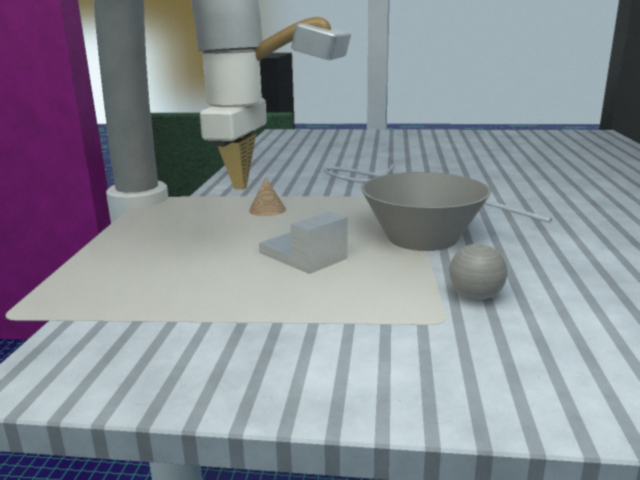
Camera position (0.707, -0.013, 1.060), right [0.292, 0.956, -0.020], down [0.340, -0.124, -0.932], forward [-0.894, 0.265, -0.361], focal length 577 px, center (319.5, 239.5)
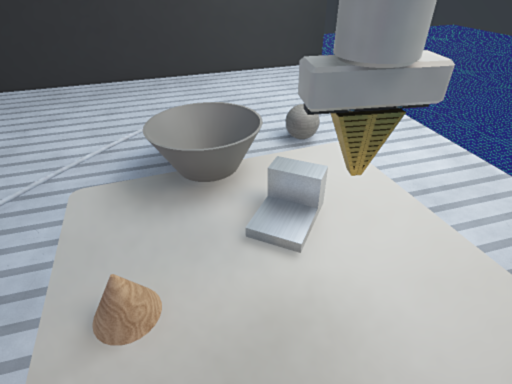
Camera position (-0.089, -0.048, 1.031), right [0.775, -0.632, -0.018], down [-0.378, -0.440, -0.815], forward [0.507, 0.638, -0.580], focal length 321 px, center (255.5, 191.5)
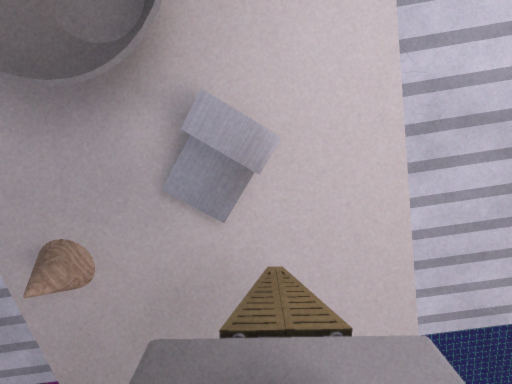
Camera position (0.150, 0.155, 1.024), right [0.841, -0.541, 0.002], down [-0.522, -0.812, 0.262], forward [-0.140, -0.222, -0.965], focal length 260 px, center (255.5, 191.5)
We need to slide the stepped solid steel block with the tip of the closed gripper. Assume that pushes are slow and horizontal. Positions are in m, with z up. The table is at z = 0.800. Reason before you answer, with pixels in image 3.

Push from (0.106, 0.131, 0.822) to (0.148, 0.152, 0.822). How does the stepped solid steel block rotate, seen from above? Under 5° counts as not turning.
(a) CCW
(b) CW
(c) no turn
Center of mass: (225, 148)
Path: (224, 179) to (255, 126)
Looking along the push, its line passes 0.011 m right of the center of mass.
Pushing on the right turns it counterclockwise.
Answer: a
